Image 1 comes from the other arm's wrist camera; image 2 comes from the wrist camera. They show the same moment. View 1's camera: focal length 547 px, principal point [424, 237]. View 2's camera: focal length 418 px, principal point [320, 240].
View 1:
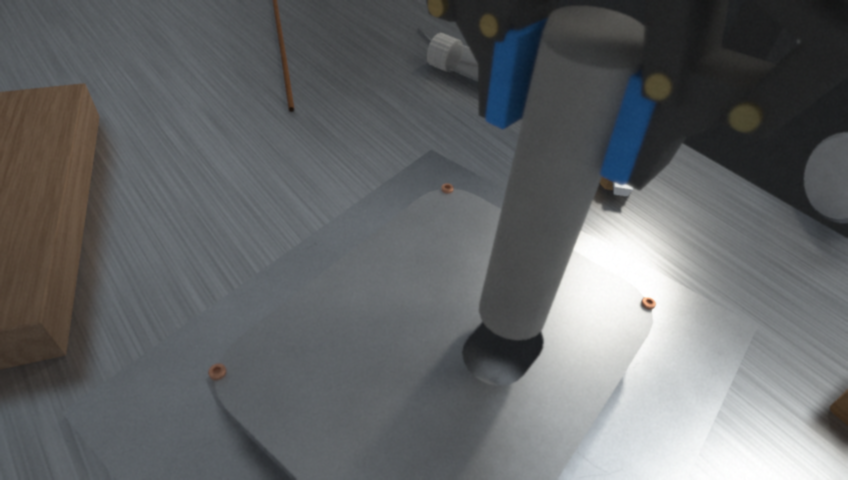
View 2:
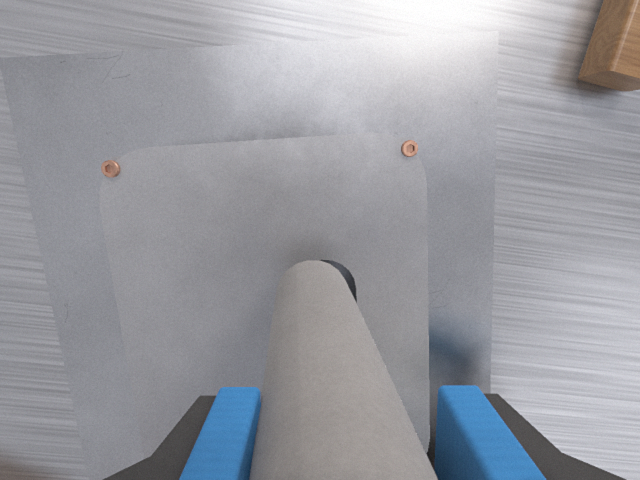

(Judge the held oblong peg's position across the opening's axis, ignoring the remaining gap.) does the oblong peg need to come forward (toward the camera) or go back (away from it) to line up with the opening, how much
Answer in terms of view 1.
forward, 5.8 mm
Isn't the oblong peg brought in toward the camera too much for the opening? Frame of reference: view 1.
No
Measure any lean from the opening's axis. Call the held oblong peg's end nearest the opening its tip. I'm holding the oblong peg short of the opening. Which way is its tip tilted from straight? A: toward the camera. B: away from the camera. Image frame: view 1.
A
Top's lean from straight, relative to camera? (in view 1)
2° away from the camera.
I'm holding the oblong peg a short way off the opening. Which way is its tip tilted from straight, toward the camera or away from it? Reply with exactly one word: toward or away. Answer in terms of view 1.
toward
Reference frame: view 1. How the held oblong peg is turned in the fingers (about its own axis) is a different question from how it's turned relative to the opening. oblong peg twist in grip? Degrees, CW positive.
-25°
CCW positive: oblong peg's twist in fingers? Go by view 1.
+25°
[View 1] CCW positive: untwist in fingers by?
-25°
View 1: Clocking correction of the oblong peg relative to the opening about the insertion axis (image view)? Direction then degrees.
CW 22 deg
